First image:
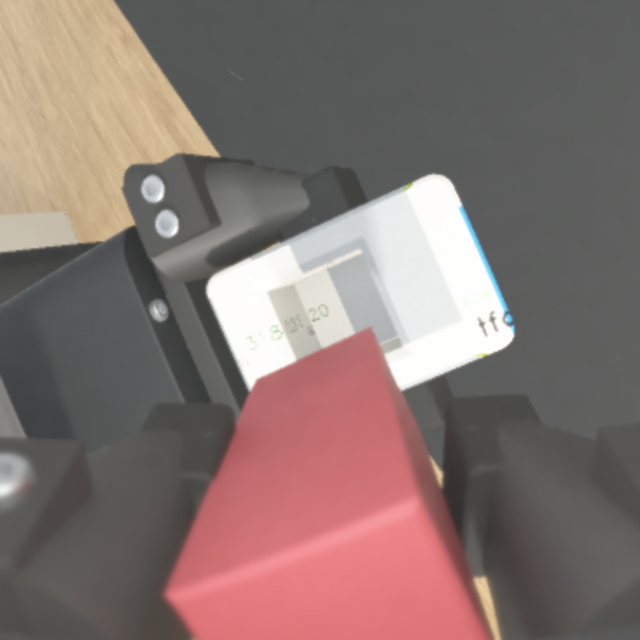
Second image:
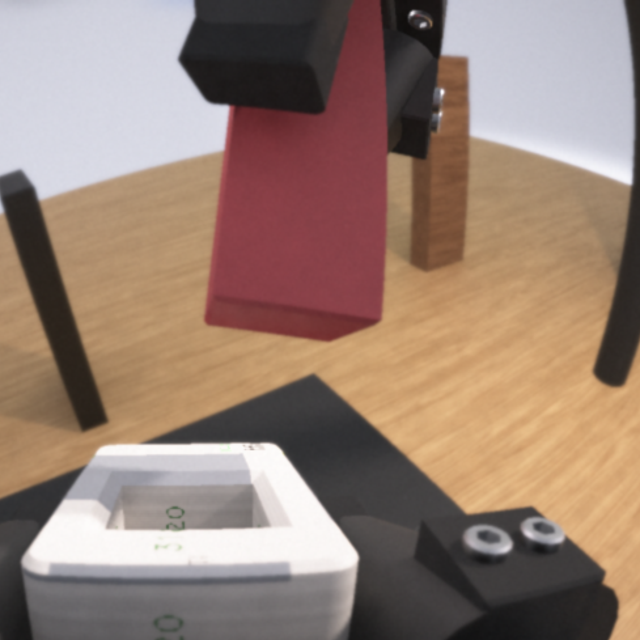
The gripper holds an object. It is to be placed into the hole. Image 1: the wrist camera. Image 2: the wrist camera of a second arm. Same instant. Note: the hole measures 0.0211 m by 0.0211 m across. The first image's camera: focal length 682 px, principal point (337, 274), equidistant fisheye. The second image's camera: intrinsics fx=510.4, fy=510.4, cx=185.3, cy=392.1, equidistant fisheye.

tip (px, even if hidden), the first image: (339, 406)
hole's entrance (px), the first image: (331, 319)
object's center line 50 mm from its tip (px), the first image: (343, 563)
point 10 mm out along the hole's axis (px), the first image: (321, 325)
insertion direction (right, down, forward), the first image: [0.18, -0.05, 0.98]
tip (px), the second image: (282, 325)
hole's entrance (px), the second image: (187, 495)
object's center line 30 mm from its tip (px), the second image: (297, 130)
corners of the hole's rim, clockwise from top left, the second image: (121, 474), (253, 472), (275, 521), (100, 524)
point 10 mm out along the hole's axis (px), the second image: (186, 425)
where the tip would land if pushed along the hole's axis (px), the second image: (279, 492)
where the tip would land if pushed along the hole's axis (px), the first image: (360, 379)
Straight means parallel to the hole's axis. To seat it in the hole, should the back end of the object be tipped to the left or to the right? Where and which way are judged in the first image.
left
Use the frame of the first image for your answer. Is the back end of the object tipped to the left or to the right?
right
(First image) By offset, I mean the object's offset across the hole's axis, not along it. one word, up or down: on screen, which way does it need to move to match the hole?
up
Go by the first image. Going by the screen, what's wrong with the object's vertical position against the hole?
It's low
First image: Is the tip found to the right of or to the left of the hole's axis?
right
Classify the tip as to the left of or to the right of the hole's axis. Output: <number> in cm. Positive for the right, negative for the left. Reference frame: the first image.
0.6
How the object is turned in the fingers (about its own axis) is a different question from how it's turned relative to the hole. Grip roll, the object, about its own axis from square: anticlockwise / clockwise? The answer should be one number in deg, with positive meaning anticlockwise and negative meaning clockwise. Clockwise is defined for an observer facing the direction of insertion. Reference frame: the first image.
24
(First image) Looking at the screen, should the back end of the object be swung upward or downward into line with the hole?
upward
